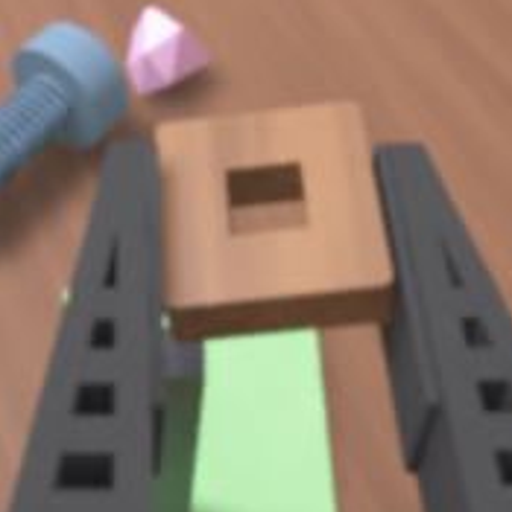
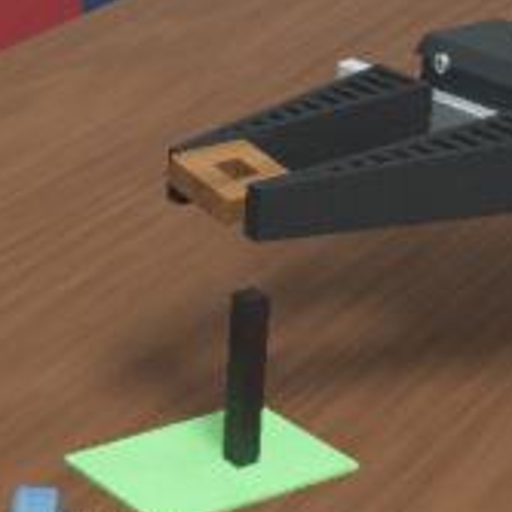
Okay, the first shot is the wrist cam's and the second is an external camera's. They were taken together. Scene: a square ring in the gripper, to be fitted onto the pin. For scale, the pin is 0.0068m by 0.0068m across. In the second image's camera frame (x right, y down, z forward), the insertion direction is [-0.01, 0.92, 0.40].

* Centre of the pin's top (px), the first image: [178, 351]
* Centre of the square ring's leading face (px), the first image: [272, 236]
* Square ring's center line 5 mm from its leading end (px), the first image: [268, 210]
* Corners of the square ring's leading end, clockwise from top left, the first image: [165, 162], [361, 139], [396, 323], [171, 347]
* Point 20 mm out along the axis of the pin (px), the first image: [186, 257]
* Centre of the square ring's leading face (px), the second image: [231, 194]
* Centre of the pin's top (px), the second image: [250, 294]
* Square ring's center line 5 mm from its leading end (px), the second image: [234, 176]
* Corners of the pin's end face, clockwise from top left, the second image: [231, 292], [253, 286], [270, 296], [248, 301]
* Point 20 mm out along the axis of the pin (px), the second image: [255, 219]
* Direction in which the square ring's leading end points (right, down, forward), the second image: [-0.11, 0.83, 0.54]
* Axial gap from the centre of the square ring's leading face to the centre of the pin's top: 23.8 mm
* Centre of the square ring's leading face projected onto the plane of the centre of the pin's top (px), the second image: [226, 281]
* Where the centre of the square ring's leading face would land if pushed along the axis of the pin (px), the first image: [254, 350]

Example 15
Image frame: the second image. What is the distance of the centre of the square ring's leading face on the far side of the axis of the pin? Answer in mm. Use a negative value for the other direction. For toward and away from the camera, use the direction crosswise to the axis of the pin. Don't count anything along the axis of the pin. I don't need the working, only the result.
7.1

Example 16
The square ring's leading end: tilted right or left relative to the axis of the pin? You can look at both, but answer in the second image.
Left

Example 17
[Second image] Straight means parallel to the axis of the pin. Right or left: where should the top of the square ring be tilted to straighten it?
left

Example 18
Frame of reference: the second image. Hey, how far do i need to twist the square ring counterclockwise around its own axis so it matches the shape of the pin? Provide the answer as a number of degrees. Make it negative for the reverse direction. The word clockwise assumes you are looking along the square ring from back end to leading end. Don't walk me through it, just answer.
-1

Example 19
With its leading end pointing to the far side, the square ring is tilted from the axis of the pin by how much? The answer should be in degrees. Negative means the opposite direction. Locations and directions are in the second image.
8

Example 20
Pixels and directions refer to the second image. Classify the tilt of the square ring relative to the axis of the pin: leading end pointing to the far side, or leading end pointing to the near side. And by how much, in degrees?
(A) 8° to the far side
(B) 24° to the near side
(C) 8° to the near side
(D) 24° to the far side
A
